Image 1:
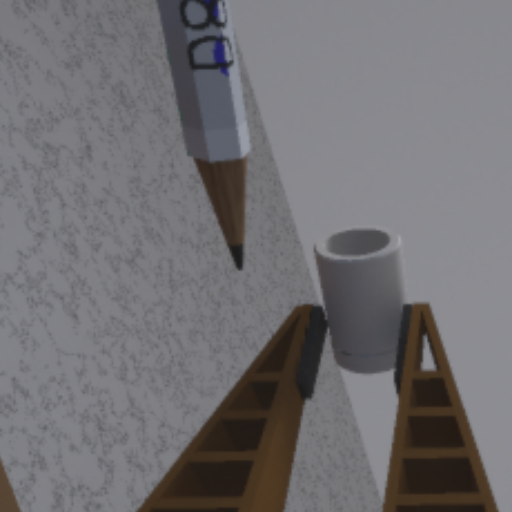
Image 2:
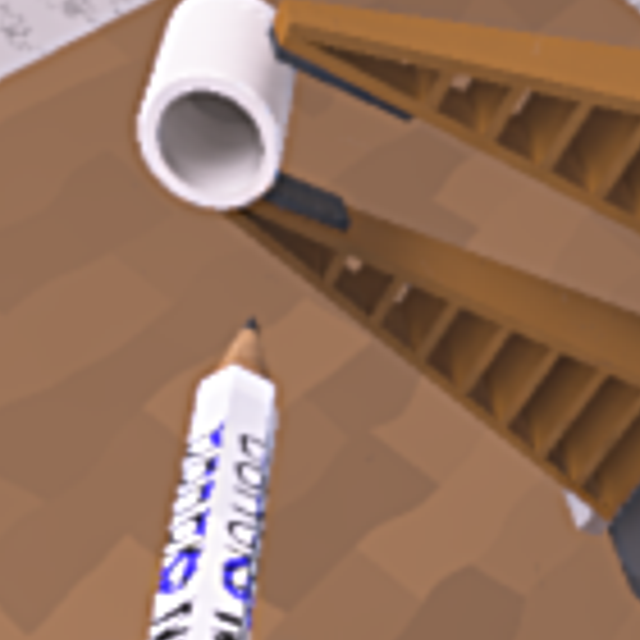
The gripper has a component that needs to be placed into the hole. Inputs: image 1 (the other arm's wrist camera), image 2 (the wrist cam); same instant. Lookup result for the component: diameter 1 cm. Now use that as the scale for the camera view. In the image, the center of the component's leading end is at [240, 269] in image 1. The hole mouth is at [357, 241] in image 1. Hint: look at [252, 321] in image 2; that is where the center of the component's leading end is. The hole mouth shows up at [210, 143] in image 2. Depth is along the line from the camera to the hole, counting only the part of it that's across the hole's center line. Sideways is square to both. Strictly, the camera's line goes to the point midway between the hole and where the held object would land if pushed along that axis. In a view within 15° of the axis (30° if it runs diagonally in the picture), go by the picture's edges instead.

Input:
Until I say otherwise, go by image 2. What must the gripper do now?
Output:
Tilt the component's tail end 4.0 degrees farther from the camera, pivoting on its leading end. Move the component 10 mm left and 21 mm closer to the camera. Then slide it straight in.

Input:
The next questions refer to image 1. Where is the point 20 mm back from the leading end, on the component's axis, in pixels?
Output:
[221, 159]

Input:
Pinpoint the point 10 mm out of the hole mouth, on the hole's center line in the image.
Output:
[350, 193]

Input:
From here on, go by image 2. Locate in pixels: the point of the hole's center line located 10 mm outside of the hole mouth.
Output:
[200, 182]

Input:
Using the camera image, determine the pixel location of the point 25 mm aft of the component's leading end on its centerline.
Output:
[236, 418]

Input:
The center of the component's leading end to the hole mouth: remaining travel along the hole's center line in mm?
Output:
1 mm

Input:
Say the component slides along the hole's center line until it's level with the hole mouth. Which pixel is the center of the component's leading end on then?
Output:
[253, 315]

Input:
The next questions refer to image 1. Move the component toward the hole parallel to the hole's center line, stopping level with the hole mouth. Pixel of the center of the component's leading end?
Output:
[241, 276]
